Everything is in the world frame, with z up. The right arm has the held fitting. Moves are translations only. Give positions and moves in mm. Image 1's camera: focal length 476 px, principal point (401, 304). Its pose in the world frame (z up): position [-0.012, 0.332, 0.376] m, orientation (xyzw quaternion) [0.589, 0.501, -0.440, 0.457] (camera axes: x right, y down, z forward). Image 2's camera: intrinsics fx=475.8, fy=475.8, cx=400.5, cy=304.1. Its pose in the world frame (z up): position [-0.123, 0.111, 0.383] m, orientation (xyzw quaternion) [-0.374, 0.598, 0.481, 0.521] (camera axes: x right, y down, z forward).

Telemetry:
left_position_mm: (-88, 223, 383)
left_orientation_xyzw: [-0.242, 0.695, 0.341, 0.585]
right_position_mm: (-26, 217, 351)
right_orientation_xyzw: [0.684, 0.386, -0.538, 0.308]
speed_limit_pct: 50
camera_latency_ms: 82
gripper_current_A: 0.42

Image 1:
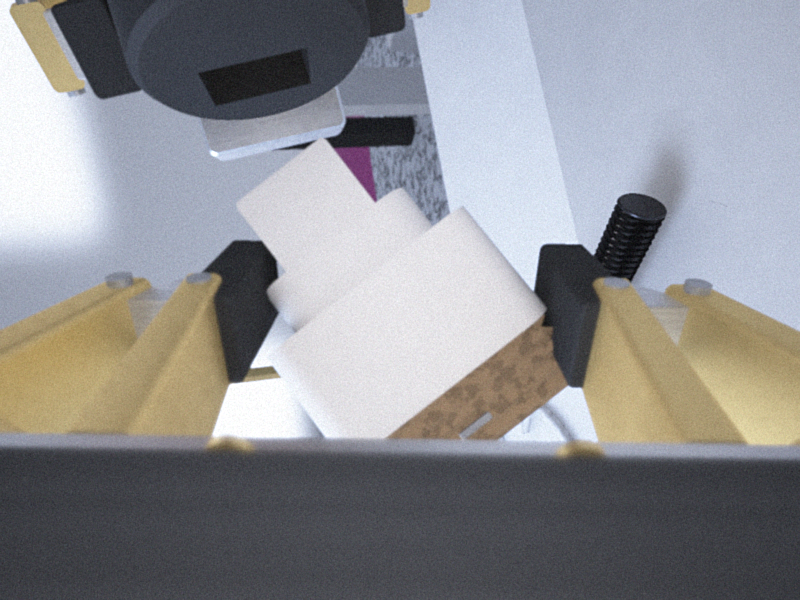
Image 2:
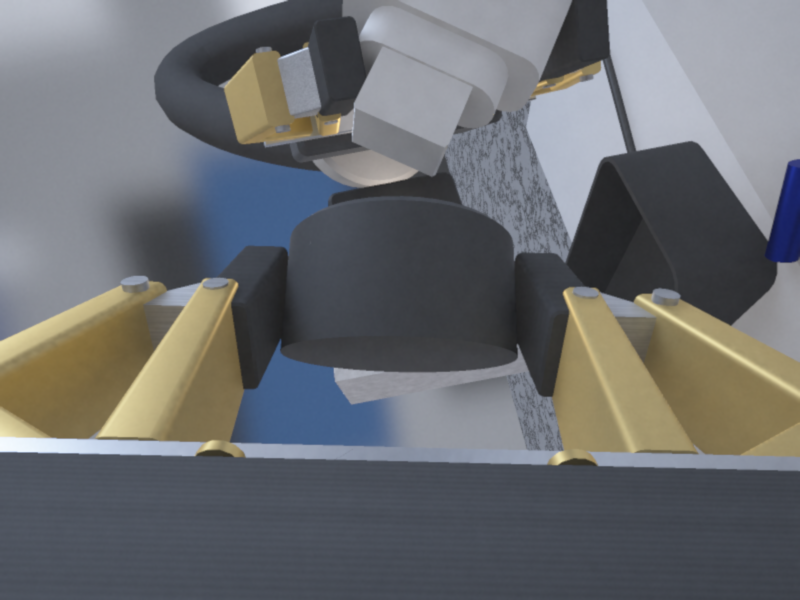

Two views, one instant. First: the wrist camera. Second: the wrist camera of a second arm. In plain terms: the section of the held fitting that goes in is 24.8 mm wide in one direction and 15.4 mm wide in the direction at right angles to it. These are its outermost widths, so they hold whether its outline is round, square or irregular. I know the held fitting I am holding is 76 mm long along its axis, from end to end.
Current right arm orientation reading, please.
[0.684, 0.386, -0.538, 0.308]
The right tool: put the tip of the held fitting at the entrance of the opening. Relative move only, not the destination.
(-26, -2, 4)
